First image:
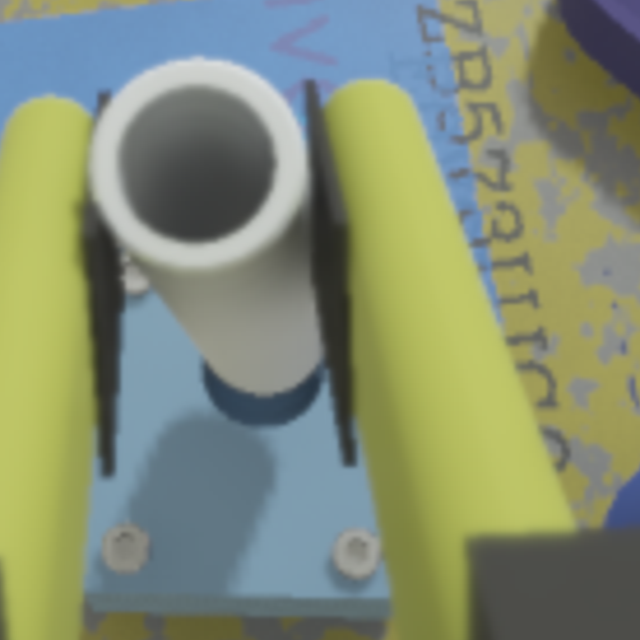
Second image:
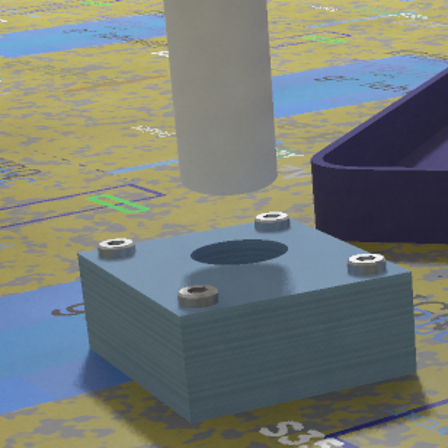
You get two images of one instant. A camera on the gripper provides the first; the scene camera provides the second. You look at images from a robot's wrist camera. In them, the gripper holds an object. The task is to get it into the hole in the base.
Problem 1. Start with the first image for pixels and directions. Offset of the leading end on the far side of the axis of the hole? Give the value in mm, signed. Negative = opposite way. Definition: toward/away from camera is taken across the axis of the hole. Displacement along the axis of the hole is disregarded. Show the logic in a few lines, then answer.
The first image: leading end at [263, 329], hole at [262, 366]
The second image: leading end at [229, 176], hole at [239, 251]
Let g be the gap along the axis, d the offset away from the first image's camera, and s the offset to the right in the first image
s ≈ -0.1 mm
In the first image it looks 4.7 mm out along the axis: 0.26 g + 0.96 d = 4.7
In the second image it looks 12.8 mm out along the axis: 0.97 g + 0.23 d + 0.09 s = 12.8
Solving: g = 12.9 mm, d = 1.4 mm
=> 1.4
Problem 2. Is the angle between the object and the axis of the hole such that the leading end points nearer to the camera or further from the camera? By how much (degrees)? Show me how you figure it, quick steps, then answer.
Leading end at [263, 329]
50 mm back along its center line: [239, 270]
If it were straight, that would be at [265, 193]
The difference has a component of 75.7 px nearer to the camera
At about 9.08 px/mm, that's 75.7 / 9.08 = 8.3 mm
Its top leans asin(8.3 / 50) = 10° that way, so its leading end points further from the camera
=> 10° further
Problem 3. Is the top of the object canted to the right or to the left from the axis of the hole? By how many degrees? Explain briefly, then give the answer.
Leading end at [263, 329]
50 mm back along its center line: [239, 270]
If it were straight, that would be at [265, 193]
The difference has a component of 24.4 px to the left
At about 9.54 px/mm, that's 24.4 / 9.54 = 2.6 mm
Its top leans asin(2.6 / 50) = 3° that way, so its leading end points to the right
=> 3° left
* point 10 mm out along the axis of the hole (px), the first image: [263, 345]
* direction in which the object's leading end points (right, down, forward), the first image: [0.11, 0.26, 0.96]
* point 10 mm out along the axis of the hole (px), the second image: [234, 194]
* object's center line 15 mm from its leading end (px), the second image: [222, 90]
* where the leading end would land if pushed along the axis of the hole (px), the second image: [236, 250]
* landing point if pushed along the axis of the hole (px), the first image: [262, 356]
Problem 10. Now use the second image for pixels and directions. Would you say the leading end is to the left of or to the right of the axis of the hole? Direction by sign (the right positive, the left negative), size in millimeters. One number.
-0.6
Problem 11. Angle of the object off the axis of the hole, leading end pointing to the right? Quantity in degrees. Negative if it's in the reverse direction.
-1
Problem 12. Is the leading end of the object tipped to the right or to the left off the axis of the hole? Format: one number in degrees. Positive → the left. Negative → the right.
1
